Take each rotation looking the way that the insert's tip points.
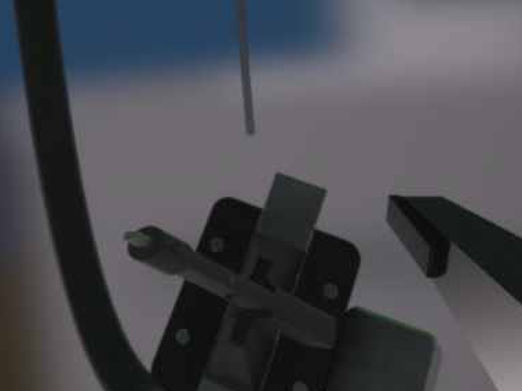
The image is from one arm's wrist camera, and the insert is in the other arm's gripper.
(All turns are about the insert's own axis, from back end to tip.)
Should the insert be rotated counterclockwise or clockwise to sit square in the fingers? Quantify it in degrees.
Counterclockwise, 13°
